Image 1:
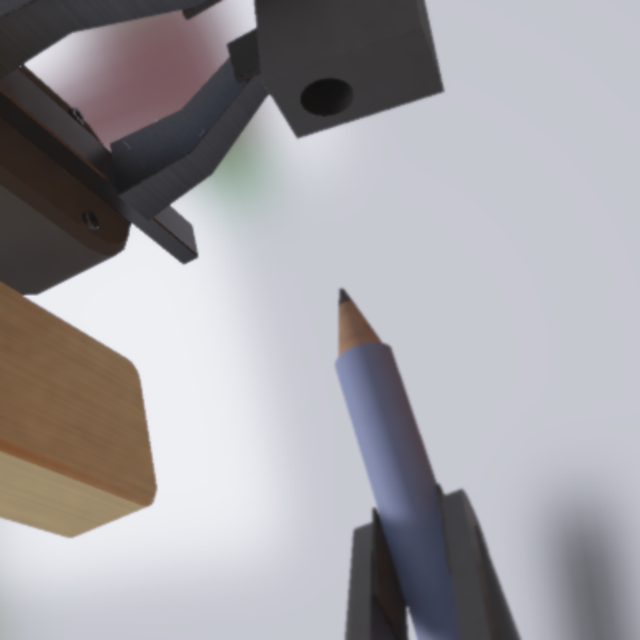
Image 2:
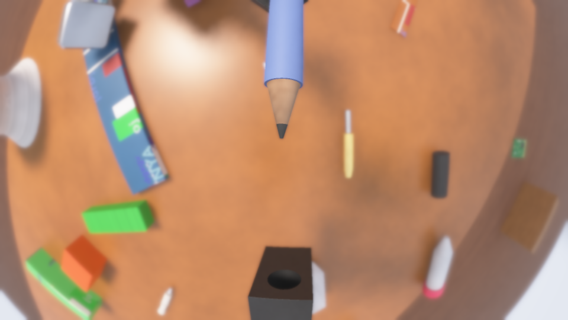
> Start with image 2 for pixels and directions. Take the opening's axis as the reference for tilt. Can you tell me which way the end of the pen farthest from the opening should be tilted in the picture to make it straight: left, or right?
Left

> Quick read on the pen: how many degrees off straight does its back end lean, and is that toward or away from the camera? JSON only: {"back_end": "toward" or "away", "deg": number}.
{"back_end": "away", "deg": 8}

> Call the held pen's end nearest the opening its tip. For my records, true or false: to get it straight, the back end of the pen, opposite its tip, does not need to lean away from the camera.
True

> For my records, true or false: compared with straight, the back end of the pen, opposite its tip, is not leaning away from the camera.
False

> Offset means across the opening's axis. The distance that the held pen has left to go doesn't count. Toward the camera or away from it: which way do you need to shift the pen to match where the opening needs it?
Away

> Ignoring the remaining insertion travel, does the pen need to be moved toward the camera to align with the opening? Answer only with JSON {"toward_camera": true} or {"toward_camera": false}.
{"toward_camera": false}
